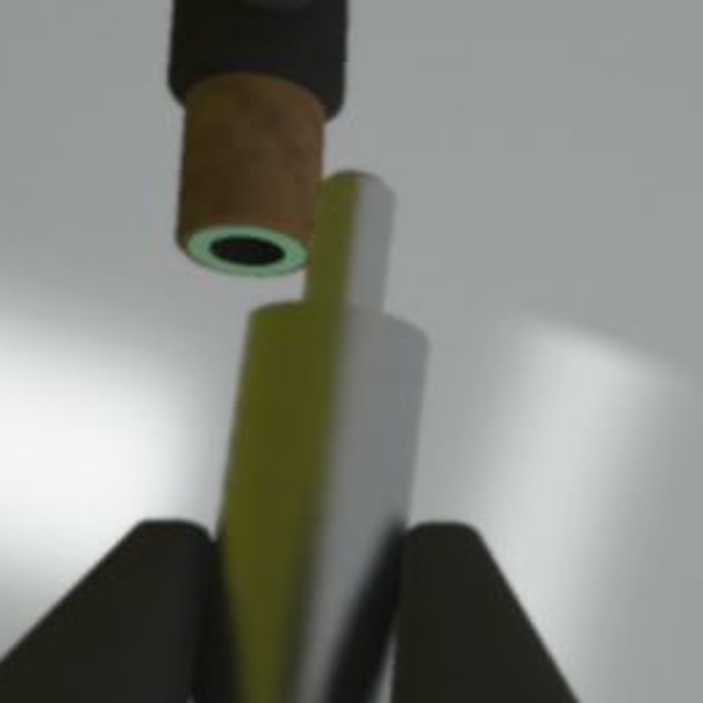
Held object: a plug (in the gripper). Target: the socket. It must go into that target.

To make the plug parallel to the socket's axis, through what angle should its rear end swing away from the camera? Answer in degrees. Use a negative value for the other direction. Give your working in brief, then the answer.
If it were straight, the plug would be seen about 64° from end-on
It's seen about 65° from end-on
Its rear end leans 65 - 64 = 1° further from the camera, so its tip points nearer to the camera
=> -1
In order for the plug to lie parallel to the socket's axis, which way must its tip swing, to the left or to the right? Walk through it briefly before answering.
Tip at [358, 183]
30 mm back along its center line: [301, 617]
If it were straight, that would be at [340, 619]
The difference has a component of 39.1 px to the left
At about 15.87 px/mm, that's 39.1 / 15.87 = 2.5 mm
Its rear end leans asin(2.5 / 30) = 5° that way, so its tip points to the right
=> Left
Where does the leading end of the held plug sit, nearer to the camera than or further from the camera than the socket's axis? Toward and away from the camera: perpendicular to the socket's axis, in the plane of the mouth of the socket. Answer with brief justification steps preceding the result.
Tip at [358, 183], socket at [247, 251]
Gap along the axis ≈ 0.3 mm
Pushed straight in, it lands at [358, 179]
Its miss has a component of 80.4 px nearer to the camera
Scale that way ≈ 5.84 px/mm
Offset = 80.4 / 5.84 = 13.8 mm
=> Nearer
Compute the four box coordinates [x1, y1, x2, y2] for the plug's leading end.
[330, 170, 385, 195]
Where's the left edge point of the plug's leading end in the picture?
[330, 178]
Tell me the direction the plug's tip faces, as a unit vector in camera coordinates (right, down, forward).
[0.10, -0.97, 0.22]
